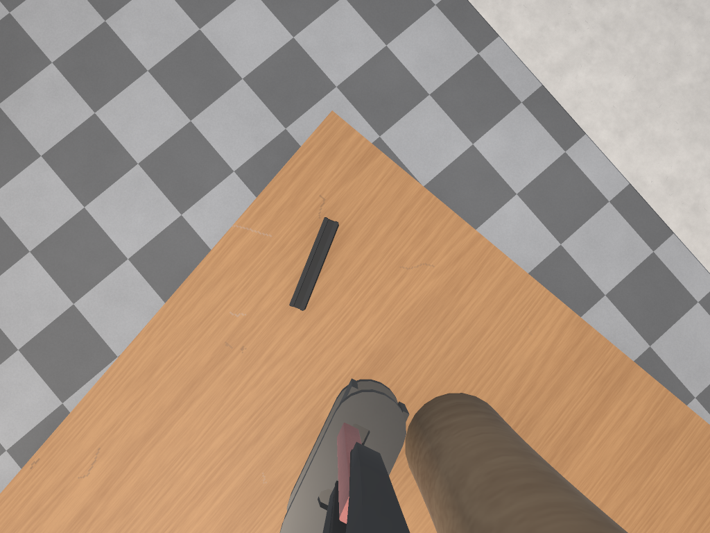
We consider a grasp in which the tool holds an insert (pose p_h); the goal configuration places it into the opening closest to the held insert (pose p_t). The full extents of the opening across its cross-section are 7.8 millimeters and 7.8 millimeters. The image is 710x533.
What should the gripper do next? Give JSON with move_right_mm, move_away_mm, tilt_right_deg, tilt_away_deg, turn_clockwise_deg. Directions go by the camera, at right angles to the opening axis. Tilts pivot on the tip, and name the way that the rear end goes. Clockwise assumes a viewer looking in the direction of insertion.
{"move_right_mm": 4.4, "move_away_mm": 2.0, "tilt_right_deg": -2, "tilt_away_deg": 5, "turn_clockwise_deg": 0}
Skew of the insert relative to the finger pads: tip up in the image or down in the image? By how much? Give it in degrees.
down, 8°
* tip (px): (347, 434)
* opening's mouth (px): (358, 435)
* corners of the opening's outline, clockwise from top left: (354, 422), (370, 430), (362, 447), (346, 439)
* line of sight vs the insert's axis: 18°
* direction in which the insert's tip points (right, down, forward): [-0.06, 0.13, 0.99]
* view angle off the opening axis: 22°
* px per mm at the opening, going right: 2.4
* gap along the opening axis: 3.1 mm
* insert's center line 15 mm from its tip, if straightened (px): (347, 450)
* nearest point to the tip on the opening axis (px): (358, 438)
